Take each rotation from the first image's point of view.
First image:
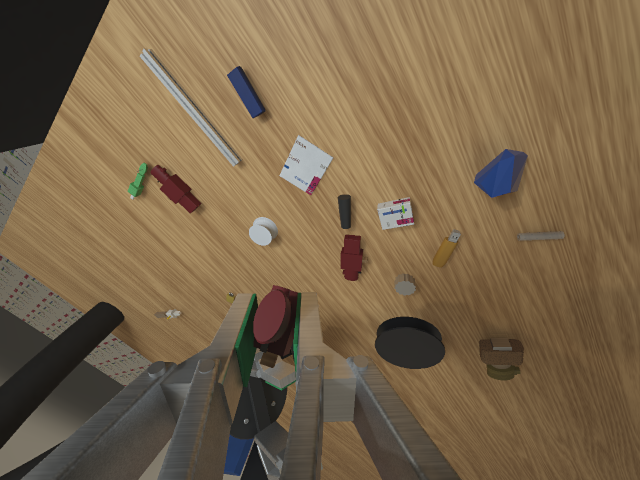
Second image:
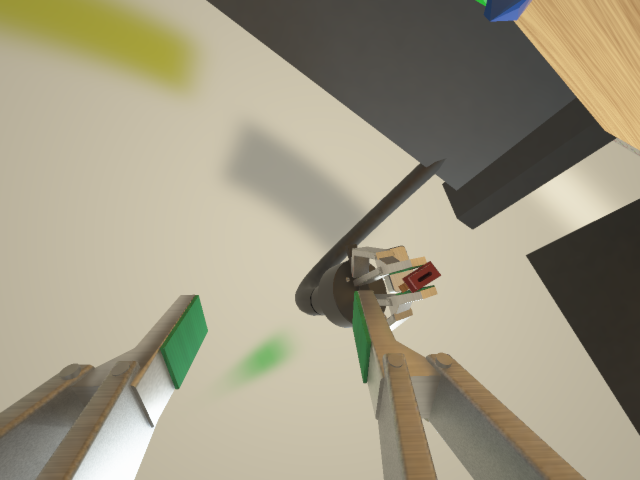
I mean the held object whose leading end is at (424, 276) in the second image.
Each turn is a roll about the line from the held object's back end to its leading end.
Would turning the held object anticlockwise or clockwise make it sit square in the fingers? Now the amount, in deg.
Anticlockwise, 18 degrees
